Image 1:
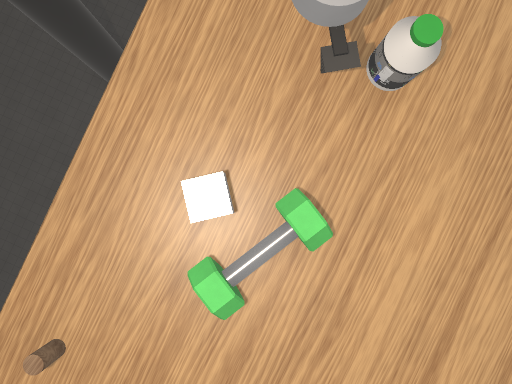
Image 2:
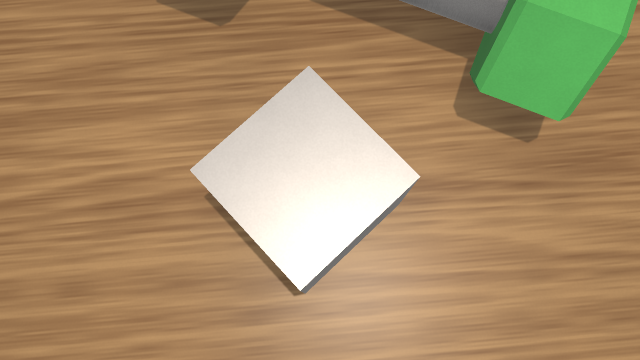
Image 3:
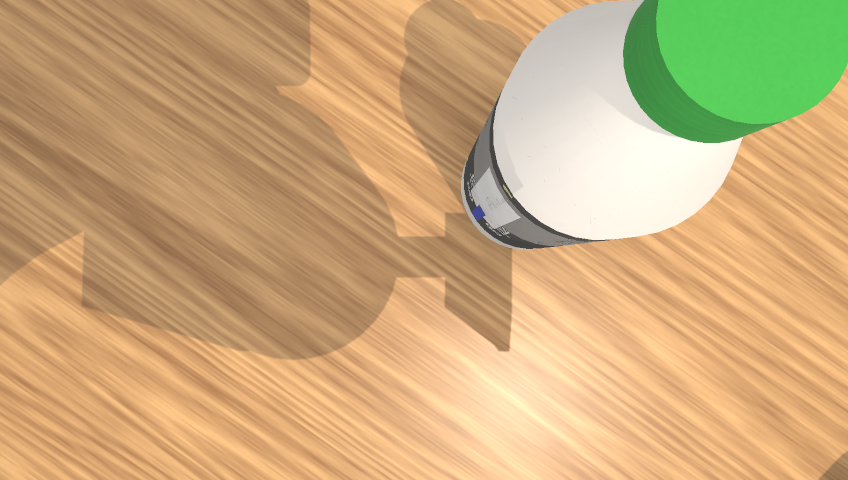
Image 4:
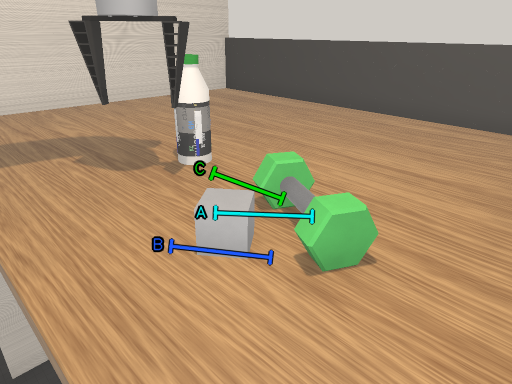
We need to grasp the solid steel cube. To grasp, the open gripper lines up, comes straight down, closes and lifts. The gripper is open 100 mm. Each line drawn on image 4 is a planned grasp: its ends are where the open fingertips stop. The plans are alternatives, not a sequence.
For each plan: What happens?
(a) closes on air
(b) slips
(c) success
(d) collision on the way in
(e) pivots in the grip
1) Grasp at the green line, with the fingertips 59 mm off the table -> a
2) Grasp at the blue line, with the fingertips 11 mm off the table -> b
